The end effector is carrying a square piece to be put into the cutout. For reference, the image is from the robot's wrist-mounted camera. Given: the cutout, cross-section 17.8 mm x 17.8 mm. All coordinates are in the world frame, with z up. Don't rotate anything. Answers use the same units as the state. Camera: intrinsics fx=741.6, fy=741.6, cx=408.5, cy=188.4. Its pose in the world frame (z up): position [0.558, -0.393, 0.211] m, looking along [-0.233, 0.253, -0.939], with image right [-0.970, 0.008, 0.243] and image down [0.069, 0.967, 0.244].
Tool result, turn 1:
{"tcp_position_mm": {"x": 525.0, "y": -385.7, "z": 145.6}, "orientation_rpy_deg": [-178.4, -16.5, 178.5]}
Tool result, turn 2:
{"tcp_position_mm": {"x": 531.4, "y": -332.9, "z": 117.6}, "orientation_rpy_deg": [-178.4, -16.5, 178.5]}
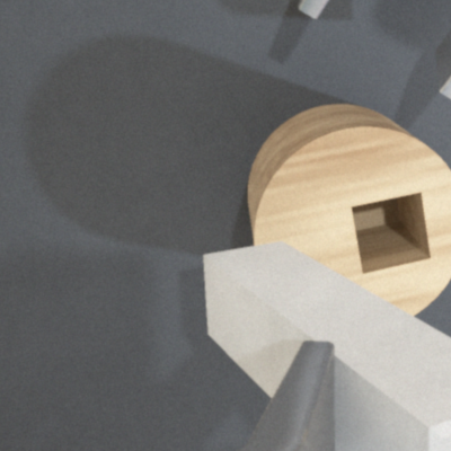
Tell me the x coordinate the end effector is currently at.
531.4
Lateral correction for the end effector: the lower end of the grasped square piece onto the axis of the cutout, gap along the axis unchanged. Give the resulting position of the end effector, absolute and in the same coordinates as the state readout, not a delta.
{"x": 494.6, "y": -335.7, "z": 117.6}
